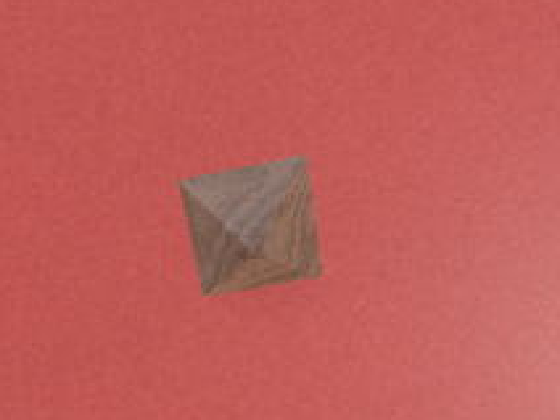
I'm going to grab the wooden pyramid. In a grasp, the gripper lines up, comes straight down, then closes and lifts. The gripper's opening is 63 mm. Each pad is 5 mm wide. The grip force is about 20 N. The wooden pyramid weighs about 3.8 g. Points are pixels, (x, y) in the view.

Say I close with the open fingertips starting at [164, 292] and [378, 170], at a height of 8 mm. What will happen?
It slips out of the fingers as they lift.
